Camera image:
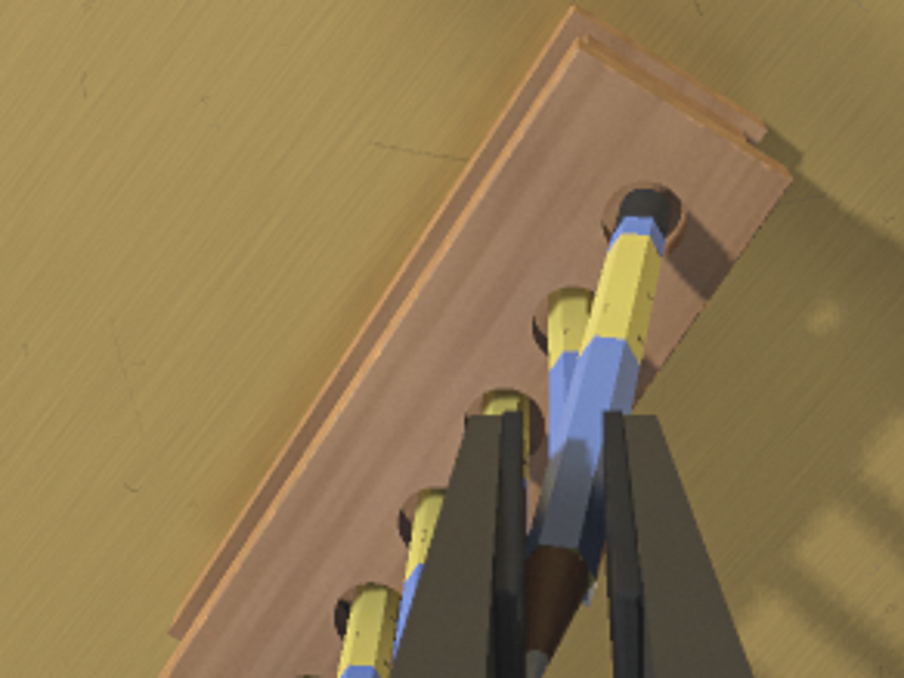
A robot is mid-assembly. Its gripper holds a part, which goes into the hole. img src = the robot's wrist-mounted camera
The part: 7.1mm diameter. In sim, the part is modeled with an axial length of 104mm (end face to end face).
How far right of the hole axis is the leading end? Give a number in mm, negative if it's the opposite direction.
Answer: 0.5

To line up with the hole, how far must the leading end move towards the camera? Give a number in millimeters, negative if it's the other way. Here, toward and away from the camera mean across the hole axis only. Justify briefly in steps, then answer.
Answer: Leading end at (645, 209), hole at (644, 221)
Gap along the axis ≈ 2.6 mm
Pushed straight in, it lands at (644, 203)
Its miss has a component of 17.8 px closer to the camera
Scale that way ≈ 6.83 px/mm
Offset = 17.8 / 6.83 = 2.6 mm
Final answer: -2.6

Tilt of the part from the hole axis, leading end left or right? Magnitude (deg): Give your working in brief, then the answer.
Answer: Leading end at (645, 209)
50 mm back along its center line: (604, 380)
If it were straight, that would be at (673, 344)
The difference has a component of 74.6 px left
At about 9.07 px/mm, that's 74.6 / 9.07 = 8.2 mm
Its back end leans asin(8.2 / 50) = 9° that way, so its leading end points right
Final answer: 9 degrees right

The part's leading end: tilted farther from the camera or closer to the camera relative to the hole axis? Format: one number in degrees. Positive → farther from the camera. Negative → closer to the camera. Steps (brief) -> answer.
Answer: Leading end at (645, 209)
50 mm back along its center line: (604, 380)
If it were straight, that would be at (673, 344)
The difference has a component of 26.4 px farther from the camera
At about 8.54 px/mm, that's 26.4 / 8.54 = 3.1 mm
Its back end leans asin(3.1 / 50) = 4° that way, so its leading end points closer to the camera
Final answer: -4
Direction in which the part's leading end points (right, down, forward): [0.23, -0.28, 0.93]
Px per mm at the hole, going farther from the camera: 6.8
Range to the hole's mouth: 24.2 cm
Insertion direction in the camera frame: [0.08, -0.19, 0.98]
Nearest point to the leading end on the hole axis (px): (645, 227)
